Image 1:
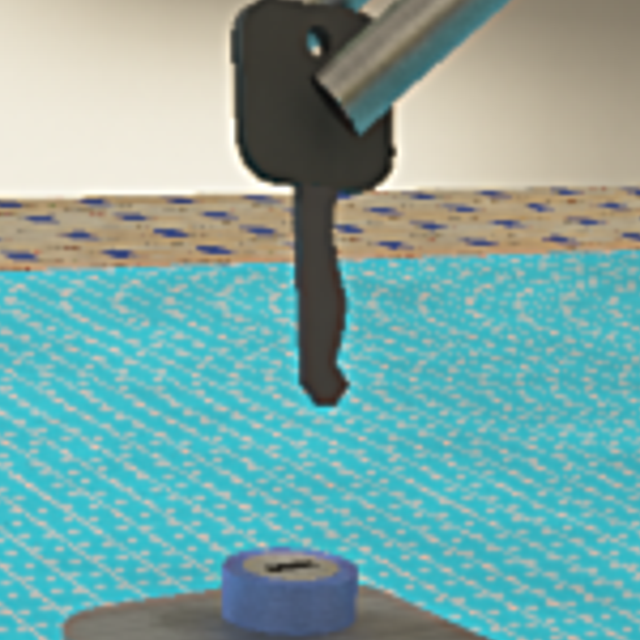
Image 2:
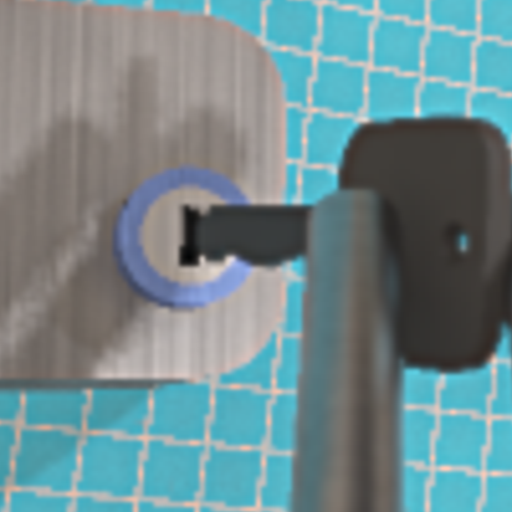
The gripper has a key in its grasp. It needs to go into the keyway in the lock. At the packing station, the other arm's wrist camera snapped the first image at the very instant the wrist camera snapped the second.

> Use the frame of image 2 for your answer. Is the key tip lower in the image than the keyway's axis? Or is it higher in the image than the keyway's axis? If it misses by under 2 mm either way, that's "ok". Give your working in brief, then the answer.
Tip at (204, 234), keyway at (190, 235)
Gap along the axis ≈ 22.8 mm
Pushed straight in, it lands at (172, 256)
Its miss has a component of 21.4 px down in the image
Scale that way ≈ 7.39 px/mm
Offset = 21.4 / 7.39 = 2.9 mm
So: Lower
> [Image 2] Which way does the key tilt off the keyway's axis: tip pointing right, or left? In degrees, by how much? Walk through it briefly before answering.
Tip at (204, 234)
50 mm back along its center line: (472, 244)
If it were straight, that would be at (309, 163)
The difference has a component of 175.7 px right
At about 10.55 px/mm, that's 175.7 / 10.55 = 16.7 mm
Its rear end leans asin(16.7 / 50) = 20° that way, so its tip points left
So: Left, 20 degrees
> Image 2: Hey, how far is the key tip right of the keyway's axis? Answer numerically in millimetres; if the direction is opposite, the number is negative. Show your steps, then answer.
Tip at (204, 234), keyway at (190, 235)
Gap along the axis ≈ 22.8 mm
Pushed straight in, it lands at (172, 256)
Its miss has a component of 17.6 px left
Scale that way ≈ 7.53 px/mm
Offset = 17.6 / 7.53 = 2.3 mm
So: -2.3
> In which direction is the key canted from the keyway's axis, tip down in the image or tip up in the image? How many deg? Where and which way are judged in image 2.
Up, 7 degrees
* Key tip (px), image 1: (326, 406)
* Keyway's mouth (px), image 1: (290, 566)
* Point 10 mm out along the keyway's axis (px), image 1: (294, 496)
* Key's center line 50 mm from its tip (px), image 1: (312, 33)
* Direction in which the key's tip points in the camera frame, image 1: [0.04, 1.00, 0.04]
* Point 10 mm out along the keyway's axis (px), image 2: (204, 226)
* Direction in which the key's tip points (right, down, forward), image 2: [-0.66, 0.00, 0.75]
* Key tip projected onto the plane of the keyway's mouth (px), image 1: (317, 568)
